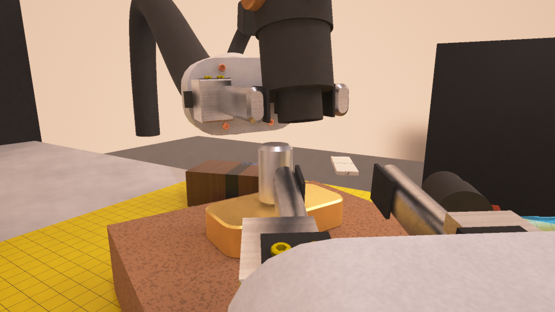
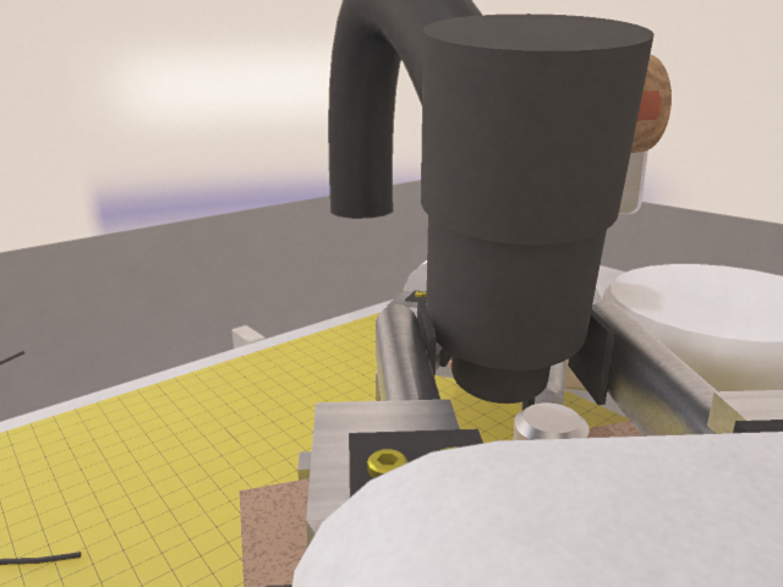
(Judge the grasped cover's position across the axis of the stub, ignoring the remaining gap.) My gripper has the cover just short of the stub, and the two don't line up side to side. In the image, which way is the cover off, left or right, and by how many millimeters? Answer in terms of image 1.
Right, 12.2 mm
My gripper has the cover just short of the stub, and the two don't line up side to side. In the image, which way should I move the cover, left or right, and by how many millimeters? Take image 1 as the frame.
Left, 12.2 mm
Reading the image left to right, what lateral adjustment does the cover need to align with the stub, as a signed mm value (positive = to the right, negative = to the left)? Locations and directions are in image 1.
-12.2 mm
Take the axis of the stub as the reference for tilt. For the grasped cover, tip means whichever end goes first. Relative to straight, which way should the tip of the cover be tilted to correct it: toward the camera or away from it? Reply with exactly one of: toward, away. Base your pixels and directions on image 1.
away
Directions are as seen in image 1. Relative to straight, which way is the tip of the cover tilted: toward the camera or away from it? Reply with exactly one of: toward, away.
toward
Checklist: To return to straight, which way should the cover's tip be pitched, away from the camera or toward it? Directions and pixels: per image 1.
The tip should be pitched 10° away from the camera.
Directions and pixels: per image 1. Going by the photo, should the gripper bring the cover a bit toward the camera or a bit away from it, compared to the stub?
A bit toward the camera, 2.7 mm.
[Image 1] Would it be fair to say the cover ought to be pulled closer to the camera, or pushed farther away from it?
pulled
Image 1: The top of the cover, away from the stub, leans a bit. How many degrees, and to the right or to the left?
5° to the left
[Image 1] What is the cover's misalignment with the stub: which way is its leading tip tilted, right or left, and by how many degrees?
Right, 5 degrees
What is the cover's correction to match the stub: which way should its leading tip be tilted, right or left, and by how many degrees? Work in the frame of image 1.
Left, 5 degrees
